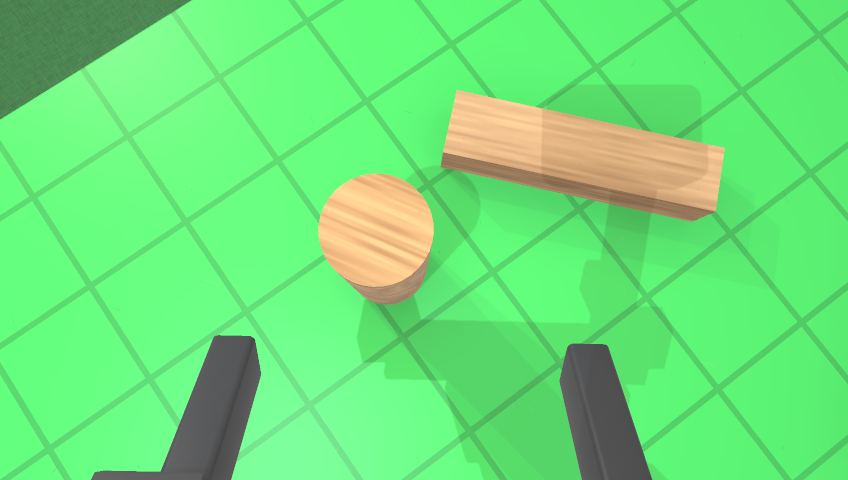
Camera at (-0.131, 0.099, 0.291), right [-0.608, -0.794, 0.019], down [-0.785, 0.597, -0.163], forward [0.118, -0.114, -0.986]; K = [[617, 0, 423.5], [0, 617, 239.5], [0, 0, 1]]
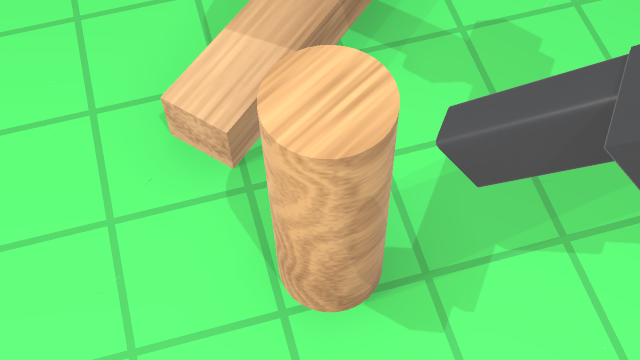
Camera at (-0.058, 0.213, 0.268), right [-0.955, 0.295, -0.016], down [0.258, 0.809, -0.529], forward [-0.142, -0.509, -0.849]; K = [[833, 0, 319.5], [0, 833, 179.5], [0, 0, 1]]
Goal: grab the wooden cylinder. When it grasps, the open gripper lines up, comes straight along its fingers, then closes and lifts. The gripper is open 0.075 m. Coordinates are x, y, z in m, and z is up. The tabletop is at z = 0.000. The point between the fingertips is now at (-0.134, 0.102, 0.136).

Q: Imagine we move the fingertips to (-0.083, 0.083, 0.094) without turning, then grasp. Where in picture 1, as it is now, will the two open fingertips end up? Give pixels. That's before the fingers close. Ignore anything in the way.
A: (246, 189) and (475, 195)

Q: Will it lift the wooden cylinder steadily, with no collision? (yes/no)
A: yes

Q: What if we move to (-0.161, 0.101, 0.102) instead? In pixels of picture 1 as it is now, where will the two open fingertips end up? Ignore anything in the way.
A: (340, 423) and (592, 428)

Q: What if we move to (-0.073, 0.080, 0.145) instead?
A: (177, 99) and (479, 108)

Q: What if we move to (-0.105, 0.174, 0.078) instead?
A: (73, 413) and (300, 418)

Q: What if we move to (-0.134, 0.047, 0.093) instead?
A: (430, 246) and (659, 252)

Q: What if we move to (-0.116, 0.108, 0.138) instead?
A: (194, 308) and (498, 315)

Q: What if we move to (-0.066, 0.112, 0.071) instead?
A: (171, 216) and (379, 221)

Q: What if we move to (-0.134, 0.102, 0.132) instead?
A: (263, 352) and (558, 359)
